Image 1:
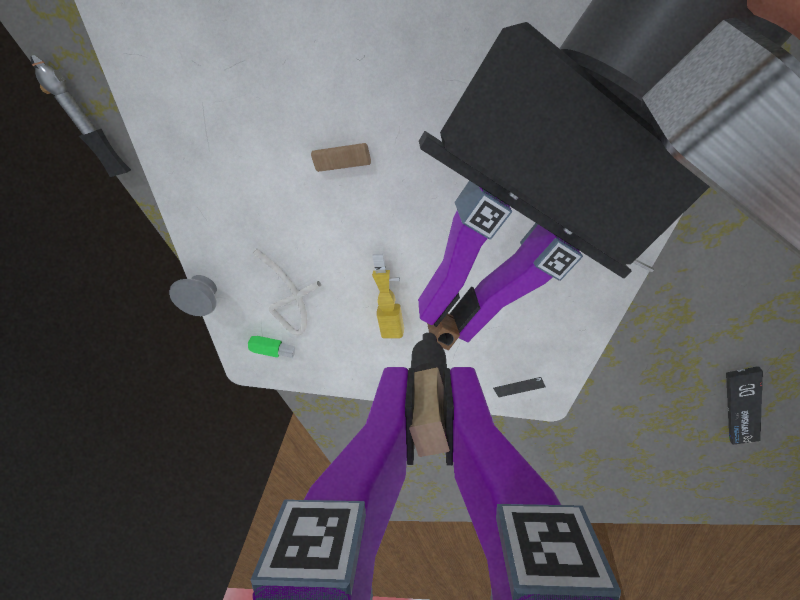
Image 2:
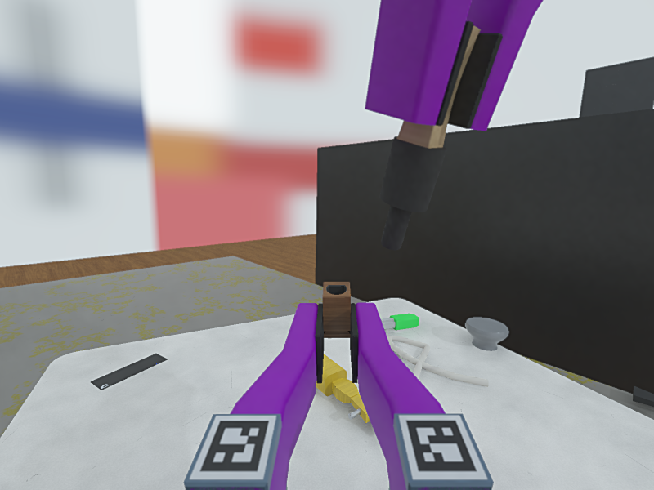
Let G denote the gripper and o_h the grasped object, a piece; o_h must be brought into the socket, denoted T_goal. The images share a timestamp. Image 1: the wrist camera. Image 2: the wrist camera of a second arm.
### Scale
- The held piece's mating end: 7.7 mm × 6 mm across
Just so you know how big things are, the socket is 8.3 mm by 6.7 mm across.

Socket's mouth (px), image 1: (445, 339)
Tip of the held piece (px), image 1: (428, 339)
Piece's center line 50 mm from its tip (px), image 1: (429, 403)
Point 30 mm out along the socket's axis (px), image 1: (456, 374)
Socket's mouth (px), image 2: (336, 288)
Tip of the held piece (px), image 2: (390, 245)
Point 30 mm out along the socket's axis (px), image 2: (336, 223)
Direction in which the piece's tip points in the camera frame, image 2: [-0.16, 0.87, 0.46]
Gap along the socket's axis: 24.7 mm
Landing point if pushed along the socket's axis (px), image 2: (386, 299)
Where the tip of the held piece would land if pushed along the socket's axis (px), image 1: (422, 313)
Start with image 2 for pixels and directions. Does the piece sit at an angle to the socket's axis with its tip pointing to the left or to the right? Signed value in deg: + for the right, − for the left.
-10
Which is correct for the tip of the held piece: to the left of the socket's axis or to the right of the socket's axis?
Right
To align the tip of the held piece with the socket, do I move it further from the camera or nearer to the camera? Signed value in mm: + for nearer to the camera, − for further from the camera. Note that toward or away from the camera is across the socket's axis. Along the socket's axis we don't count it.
-6.2
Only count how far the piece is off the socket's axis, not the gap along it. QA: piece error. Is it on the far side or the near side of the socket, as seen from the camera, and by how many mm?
Near side, 6.2 mm
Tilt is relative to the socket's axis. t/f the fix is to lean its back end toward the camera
false
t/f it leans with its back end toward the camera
true
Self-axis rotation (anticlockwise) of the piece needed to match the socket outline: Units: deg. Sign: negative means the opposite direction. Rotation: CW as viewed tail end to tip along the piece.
44
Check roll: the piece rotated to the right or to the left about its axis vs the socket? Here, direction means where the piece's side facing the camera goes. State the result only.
Left
